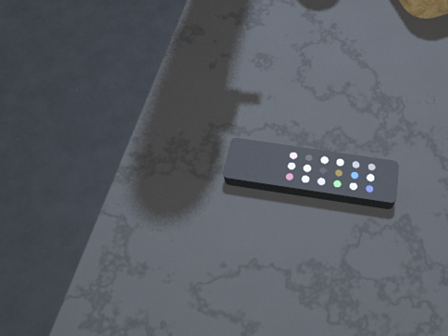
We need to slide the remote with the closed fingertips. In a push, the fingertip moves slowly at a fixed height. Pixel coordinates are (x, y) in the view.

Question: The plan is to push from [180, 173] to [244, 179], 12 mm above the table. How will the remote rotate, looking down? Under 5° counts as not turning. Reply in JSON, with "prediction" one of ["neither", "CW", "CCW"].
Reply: {"prediction": "neither"}
